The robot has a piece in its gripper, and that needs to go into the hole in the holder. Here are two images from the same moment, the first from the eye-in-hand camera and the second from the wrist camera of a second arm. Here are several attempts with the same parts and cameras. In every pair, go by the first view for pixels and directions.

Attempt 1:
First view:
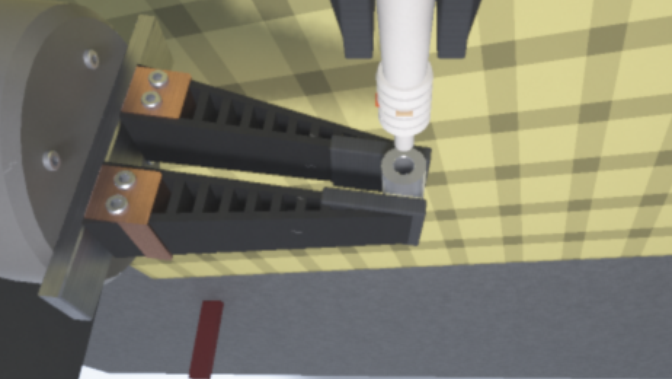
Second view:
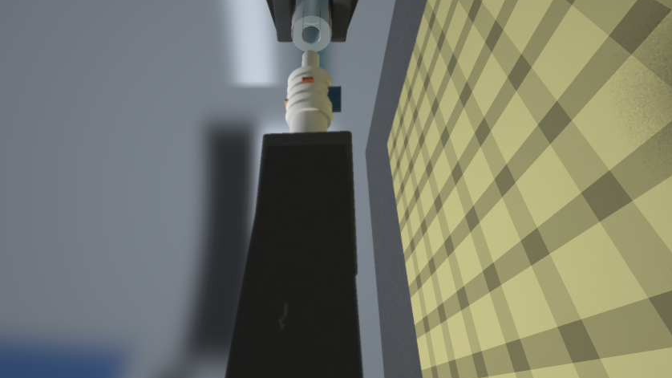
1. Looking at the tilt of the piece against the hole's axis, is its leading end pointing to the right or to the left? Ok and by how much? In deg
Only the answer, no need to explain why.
0.0°

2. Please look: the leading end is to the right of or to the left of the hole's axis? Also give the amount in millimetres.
0.0 mm

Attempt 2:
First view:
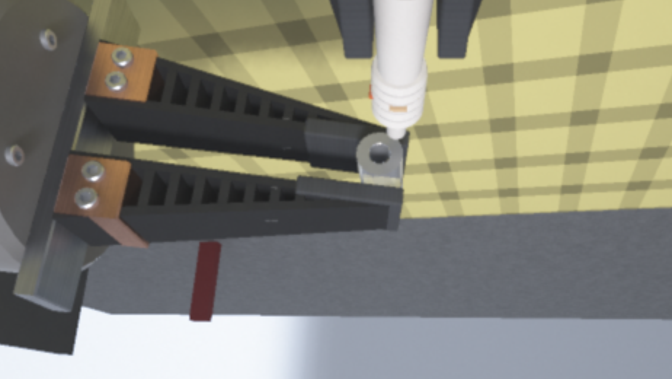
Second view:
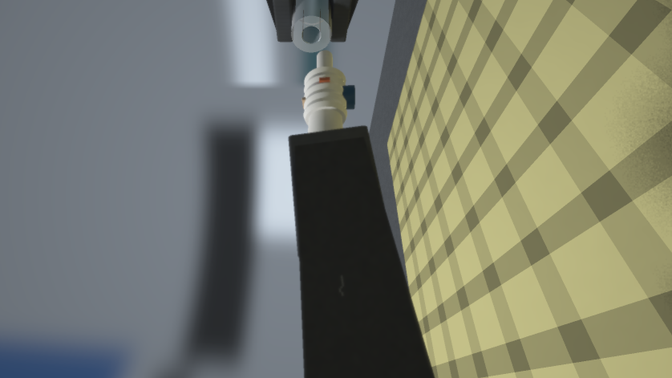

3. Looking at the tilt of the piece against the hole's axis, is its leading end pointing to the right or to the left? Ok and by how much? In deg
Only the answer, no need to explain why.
left, 2.4°

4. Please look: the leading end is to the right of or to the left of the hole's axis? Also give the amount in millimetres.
right, 4.7 mm

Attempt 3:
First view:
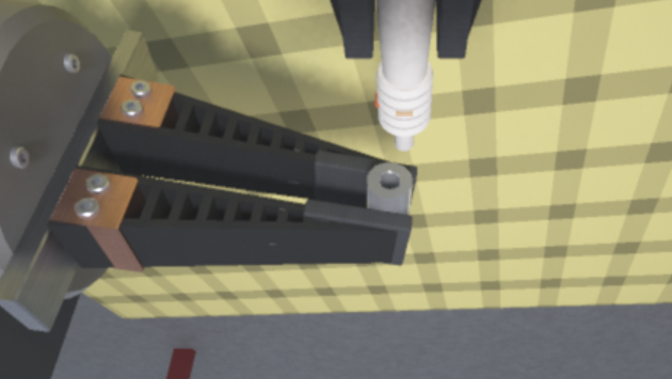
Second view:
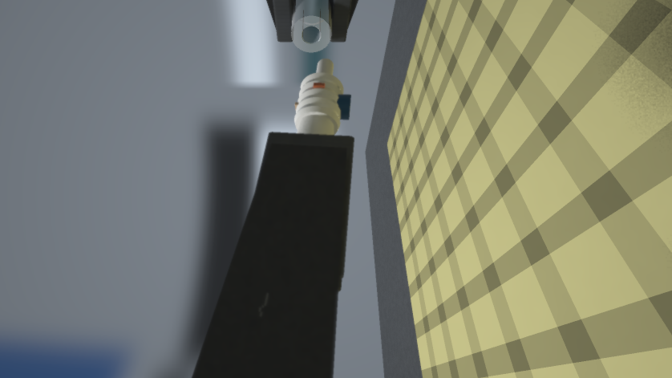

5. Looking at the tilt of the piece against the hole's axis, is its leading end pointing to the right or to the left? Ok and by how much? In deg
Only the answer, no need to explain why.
right, 2.6°

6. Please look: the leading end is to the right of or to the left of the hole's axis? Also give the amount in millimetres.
right, 3.3 mm

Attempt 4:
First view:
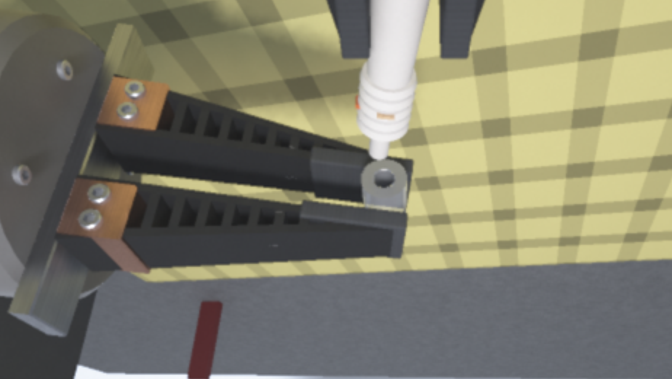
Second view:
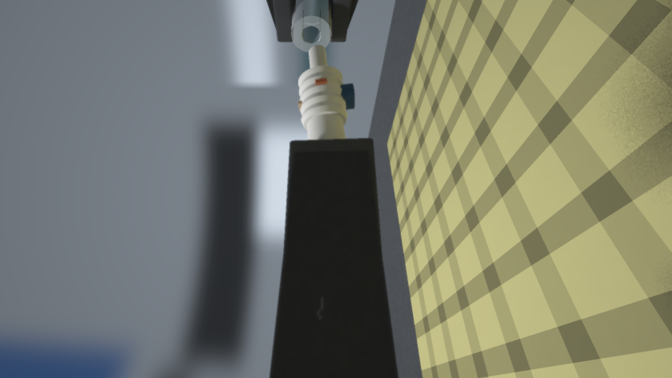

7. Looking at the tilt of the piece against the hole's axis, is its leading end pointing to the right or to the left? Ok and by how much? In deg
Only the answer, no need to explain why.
left, 8.2°

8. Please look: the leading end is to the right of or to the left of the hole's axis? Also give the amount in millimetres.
left, 1.1 mm
